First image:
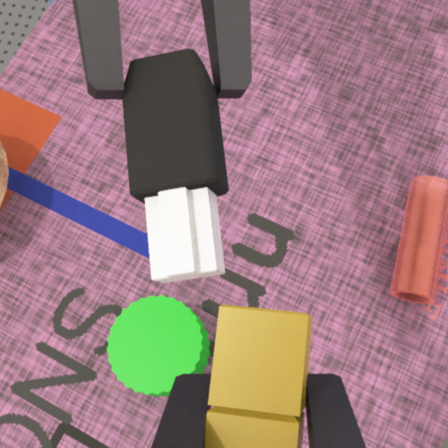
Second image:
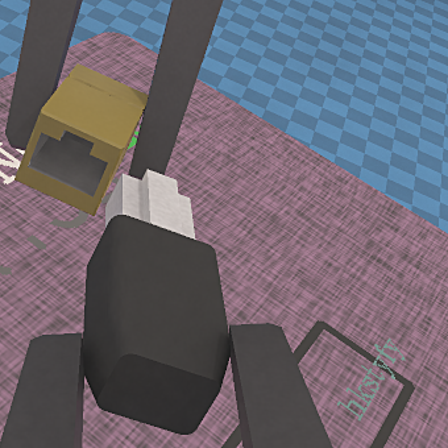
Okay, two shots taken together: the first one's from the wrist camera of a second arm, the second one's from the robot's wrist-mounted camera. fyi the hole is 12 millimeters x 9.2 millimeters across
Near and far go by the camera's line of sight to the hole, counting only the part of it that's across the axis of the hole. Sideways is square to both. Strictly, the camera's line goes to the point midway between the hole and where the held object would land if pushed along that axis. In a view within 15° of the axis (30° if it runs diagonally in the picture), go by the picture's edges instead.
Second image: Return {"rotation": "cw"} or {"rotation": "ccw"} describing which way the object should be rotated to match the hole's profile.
{"rotation": "ccw"}
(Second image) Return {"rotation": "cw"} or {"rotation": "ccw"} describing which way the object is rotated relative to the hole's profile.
{"rotation": "cw"}
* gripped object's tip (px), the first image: (189, 277)
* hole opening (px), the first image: (268, 310)
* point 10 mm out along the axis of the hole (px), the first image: (274, 253)
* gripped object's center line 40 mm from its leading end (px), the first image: (168, 70)
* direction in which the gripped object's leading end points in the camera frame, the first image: [0.13, 0.96, -0.25]
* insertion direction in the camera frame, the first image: [-0.11, 0.97, -0.22]
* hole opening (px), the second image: (67, 164)
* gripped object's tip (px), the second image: (147, 201)
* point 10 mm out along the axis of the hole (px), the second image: (49, 192)
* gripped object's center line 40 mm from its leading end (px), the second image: (158, 387)
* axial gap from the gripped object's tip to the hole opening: 4.2 mm
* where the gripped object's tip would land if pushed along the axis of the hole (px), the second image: (152, 189)
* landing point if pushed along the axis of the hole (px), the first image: (186, 301)
